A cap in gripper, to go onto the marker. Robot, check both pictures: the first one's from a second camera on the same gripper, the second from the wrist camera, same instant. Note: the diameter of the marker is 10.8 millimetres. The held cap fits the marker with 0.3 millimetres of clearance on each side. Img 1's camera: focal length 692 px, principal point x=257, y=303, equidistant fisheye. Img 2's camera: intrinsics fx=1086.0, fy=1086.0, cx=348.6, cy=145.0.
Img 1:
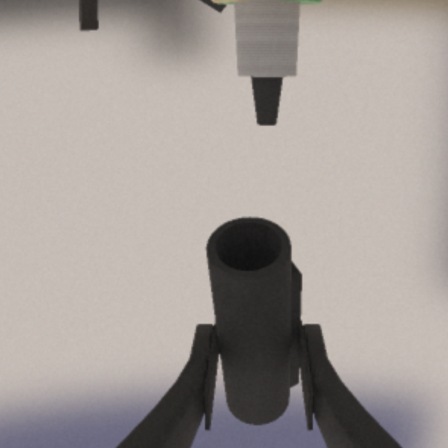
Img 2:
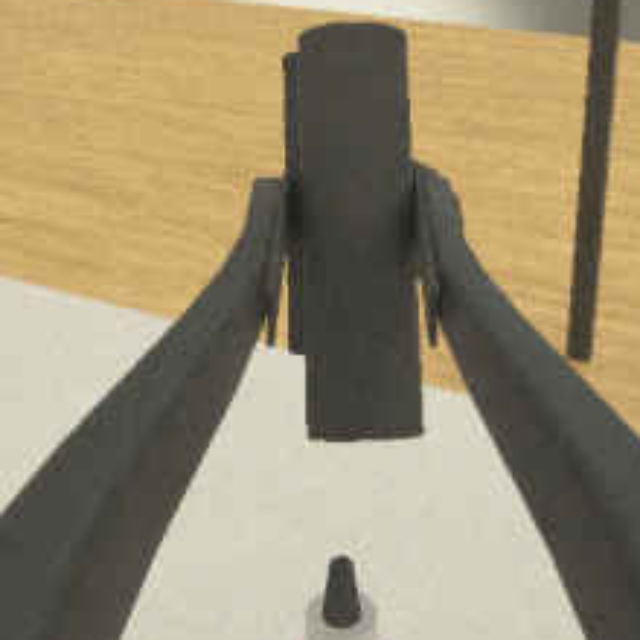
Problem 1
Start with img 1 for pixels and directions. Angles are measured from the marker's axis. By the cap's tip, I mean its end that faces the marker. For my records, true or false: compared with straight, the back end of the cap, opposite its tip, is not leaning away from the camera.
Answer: False

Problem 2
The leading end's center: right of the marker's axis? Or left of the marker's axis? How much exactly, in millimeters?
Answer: Left, 3 mm

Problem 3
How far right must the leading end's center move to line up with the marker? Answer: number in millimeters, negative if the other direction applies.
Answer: 3

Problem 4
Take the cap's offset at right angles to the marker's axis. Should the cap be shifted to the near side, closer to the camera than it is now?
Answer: No

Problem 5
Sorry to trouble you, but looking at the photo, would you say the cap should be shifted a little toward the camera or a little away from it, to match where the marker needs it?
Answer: away

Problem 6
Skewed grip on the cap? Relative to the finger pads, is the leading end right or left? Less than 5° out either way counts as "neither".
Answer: neither

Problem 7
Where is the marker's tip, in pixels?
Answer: x=266, y=124

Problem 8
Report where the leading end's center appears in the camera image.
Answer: x=248, y=245

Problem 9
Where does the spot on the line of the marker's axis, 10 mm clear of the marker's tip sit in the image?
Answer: x=266, y=182

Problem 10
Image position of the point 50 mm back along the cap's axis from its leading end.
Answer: x=257, y=392

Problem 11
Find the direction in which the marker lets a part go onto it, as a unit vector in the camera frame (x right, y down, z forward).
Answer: [0.00, -0.93, -0.36]

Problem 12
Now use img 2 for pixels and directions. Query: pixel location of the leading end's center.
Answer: x=365, y=437

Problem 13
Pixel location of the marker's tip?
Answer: x=341, y=564

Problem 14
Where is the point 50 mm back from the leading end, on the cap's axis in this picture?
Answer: x=352, y=54

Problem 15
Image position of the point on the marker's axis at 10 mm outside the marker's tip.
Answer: x=341, y=501

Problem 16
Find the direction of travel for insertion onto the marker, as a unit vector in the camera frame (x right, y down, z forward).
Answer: [0.00, 0.94, 0.33]

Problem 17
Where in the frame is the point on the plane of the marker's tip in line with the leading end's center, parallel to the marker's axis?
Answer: x=364, y=572

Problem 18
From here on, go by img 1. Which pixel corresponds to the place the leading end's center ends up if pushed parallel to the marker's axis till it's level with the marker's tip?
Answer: x=248, y=125
